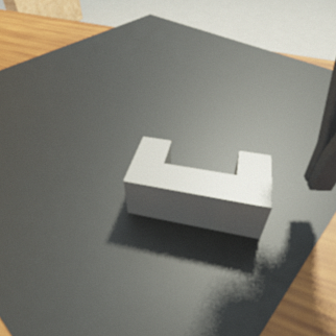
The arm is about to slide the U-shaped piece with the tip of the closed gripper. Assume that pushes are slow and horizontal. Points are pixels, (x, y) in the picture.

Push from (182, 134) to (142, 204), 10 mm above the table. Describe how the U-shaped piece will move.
It slides, and turns counterclockwise by about 50° (seen from above).
